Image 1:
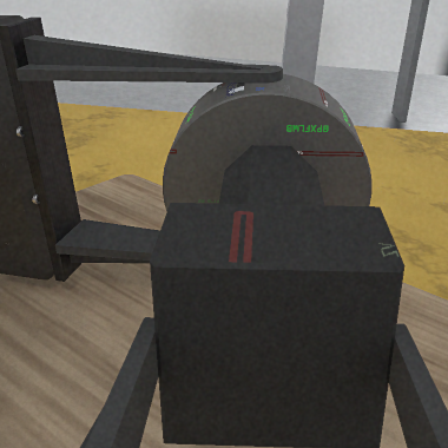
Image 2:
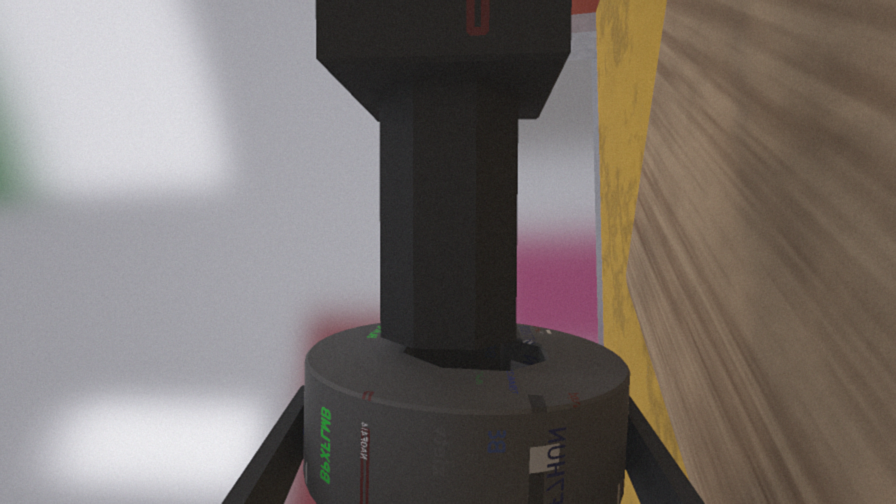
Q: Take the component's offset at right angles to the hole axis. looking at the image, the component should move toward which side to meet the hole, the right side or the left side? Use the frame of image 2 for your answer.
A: the right side

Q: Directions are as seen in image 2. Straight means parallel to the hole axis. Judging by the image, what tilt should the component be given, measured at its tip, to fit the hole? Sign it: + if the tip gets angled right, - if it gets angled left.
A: -1.6°
